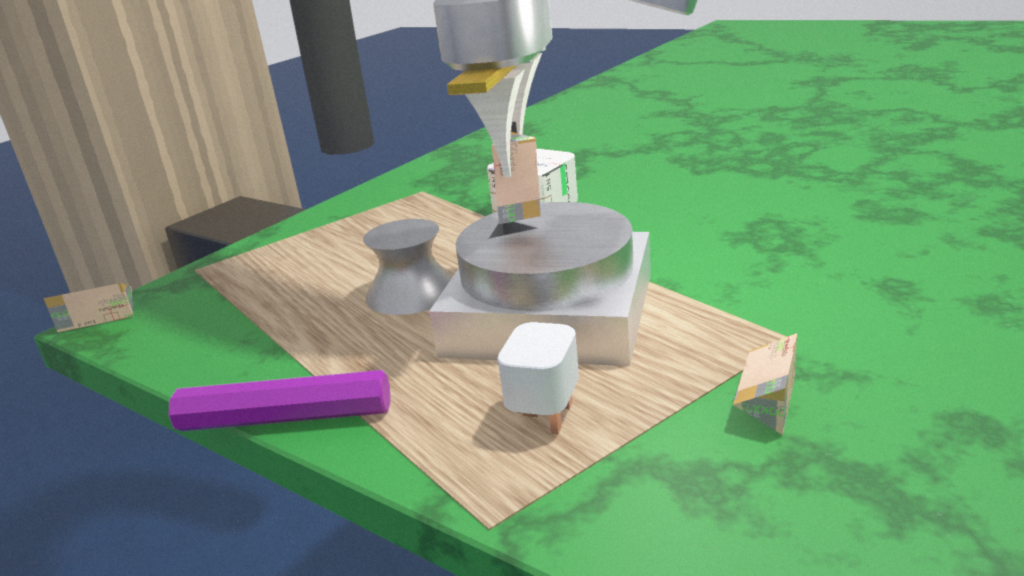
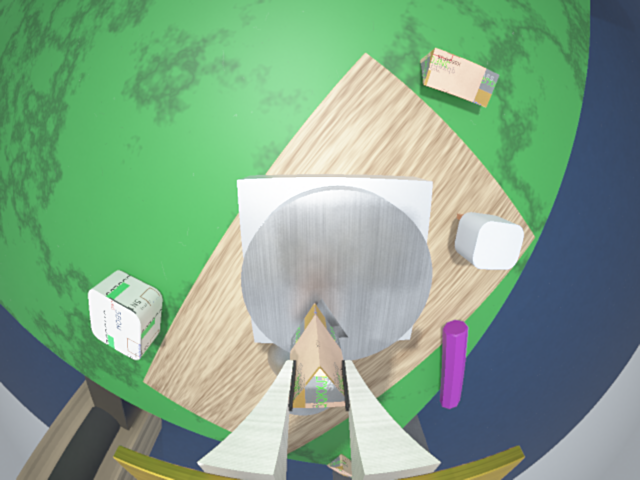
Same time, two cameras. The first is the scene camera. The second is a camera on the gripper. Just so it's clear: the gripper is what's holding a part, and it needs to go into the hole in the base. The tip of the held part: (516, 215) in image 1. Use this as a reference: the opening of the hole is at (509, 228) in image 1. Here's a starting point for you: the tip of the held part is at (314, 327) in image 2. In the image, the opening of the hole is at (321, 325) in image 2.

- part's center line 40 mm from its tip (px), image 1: (511, 155)
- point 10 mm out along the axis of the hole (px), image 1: (507, 213)
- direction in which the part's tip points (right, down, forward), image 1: [0.08, 0.87, 0.49]
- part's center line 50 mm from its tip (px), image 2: (319, 393)
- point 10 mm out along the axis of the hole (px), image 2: (321, 336)
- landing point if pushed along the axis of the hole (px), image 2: (314, 319)
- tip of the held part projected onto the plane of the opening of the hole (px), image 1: (517, 225)

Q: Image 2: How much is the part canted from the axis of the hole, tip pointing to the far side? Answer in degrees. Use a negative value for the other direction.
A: 2

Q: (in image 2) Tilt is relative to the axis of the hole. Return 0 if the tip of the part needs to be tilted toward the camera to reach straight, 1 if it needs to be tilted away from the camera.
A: 0

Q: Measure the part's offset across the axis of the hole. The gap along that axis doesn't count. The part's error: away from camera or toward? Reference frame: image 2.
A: Toward the camera.

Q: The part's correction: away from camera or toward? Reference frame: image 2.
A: Away from the camera.

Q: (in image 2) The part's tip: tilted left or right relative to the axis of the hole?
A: left
